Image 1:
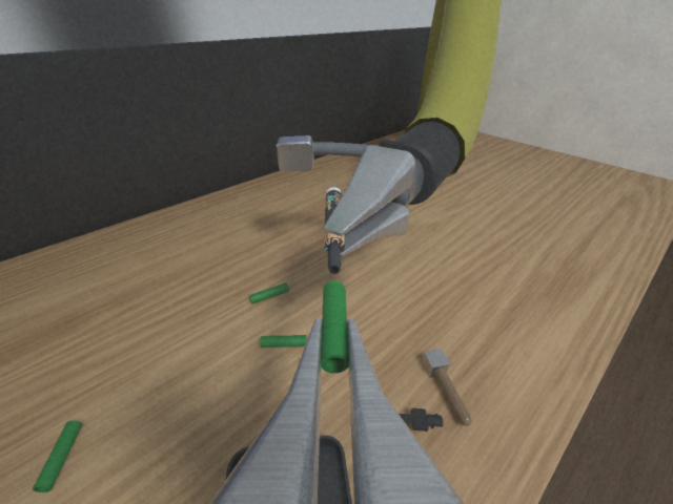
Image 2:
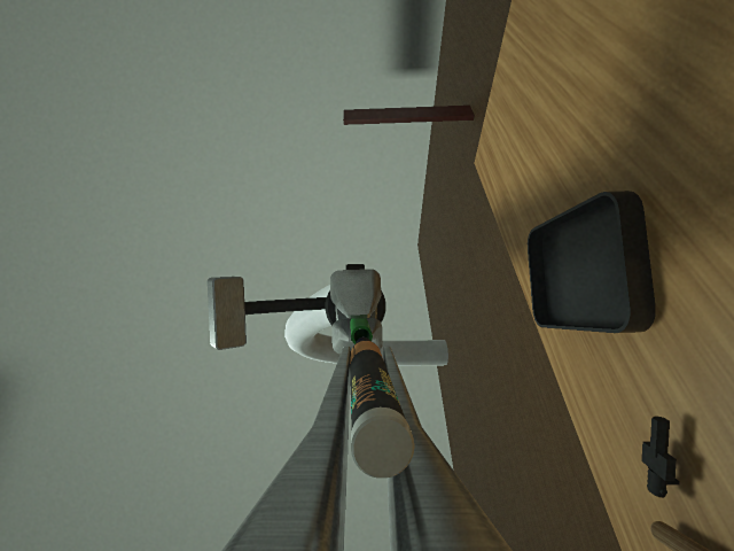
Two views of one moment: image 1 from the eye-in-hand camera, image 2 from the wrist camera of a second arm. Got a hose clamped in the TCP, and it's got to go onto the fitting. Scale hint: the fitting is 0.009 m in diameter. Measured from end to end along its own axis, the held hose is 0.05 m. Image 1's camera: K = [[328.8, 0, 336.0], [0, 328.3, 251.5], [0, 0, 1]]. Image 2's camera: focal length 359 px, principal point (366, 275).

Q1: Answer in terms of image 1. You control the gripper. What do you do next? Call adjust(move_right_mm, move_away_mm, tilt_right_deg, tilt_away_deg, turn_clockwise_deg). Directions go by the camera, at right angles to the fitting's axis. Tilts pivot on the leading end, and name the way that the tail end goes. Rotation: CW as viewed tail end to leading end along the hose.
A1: adjust(0.2, 0.1, 0, 0, 0)
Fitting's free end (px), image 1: (334, 269)
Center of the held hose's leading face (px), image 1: (334, 289)
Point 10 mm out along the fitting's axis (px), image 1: (334, 280)
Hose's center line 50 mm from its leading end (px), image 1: (334, 364)
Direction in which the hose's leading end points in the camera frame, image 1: [-0.01, -0.56, 0.83]
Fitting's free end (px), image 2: (363, 343)
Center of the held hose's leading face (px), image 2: (361, 336)
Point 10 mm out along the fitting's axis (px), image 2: (362, 339)
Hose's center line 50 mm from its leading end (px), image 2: (359, 323)
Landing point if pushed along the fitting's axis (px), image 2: (363, 343)
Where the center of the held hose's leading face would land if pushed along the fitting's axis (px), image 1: (334, 269)
